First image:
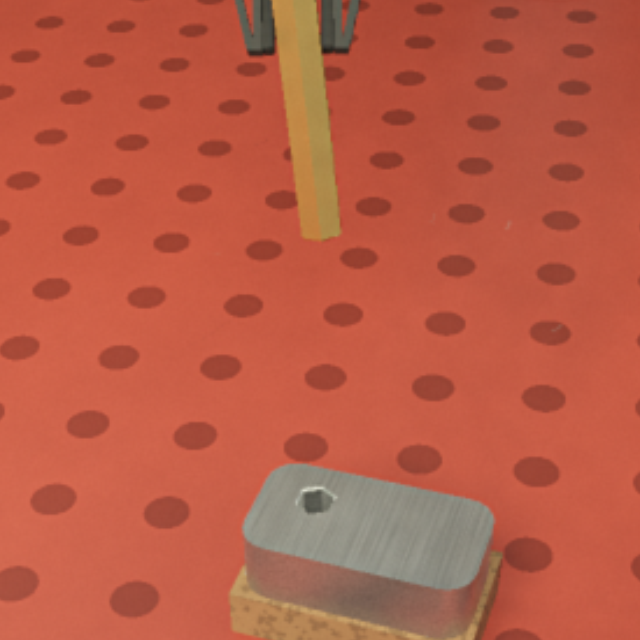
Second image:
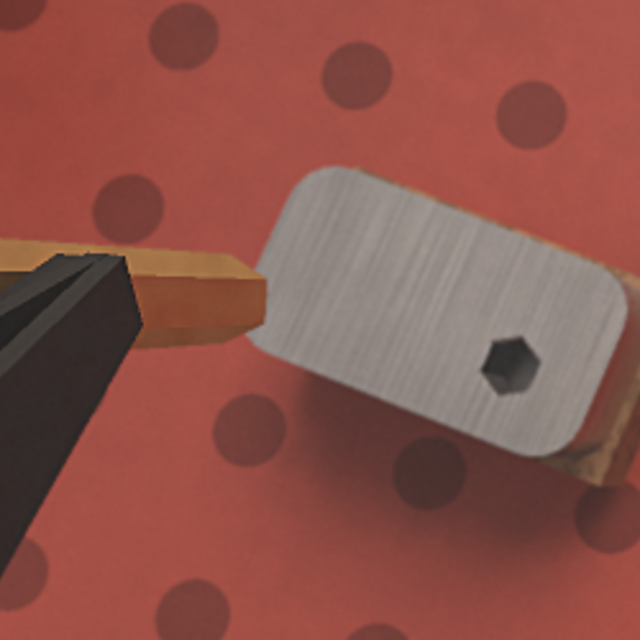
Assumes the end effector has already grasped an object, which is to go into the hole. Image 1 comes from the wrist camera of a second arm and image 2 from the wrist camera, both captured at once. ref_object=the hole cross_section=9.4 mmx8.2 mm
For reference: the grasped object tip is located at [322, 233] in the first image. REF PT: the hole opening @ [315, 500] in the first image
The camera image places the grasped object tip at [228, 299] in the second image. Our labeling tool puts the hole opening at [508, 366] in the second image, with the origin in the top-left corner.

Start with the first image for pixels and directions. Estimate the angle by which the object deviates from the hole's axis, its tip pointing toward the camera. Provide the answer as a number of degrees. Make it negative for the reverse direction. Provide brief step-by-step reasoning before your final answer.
Tip at [322, 233]
30 mm back along its center line: [304, 87]
If it were straight, that would be at [320, 95]
The difference has a component of 10.3 px away from the camera
At about 2.49 px/mm, that's 10.3 / 2.49 = 4.1 mm
Its tail end leans asin(4.1 / 30) = 8° that way, so its tip points toward the camera
Answer: 8
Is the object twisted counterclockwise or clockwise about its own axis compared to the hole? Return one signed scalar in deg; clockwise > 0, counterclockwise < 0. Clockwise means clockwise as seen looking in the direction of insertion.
-18
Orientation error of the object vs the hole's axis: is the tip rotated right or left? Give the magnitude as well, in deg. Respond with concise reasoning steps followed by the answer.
Tip at [322, 233]
30 mm back along its center line: [304, 87]
If it were straight, that would be at [320, 95]
The difference has a component of 15.4 px left
At about 5.27 px/mm, that's 15.4 / 5.27 = 2.9 mm
Its tail end leans asin(2.9 / 30) = 6° that way, so its tip points right
Answer: right, 6 degrees
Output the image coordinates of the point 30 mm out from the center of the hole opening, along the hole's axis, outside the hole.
[313, 405]
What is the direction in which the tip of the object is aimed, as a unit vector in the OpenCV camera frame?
[0.13, 0.78, 0.61]
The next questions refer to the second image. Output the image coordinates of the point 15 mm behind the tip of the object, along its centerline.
[153, 299]
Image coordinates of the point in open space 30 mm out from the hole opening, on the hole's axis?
[430, 345]
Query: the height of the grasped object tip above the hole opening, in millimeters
75.1 mm
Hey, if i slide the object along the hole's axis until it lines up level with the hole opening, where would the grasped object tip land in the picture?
[493, 367]
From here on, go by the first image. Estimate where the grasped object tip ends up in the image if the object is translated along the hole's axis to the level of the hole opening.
[325, 499]
